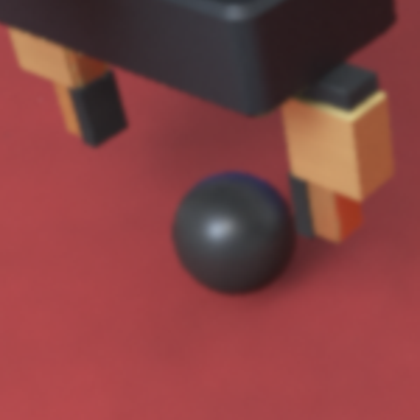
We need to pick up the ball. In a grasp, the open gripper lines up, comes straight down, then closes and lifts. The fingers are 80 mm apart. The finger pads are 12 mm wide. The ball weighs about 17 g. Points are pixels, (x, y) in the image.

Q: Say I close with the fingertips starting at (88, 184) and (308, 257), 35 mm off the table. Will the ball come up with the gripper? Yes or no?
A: No
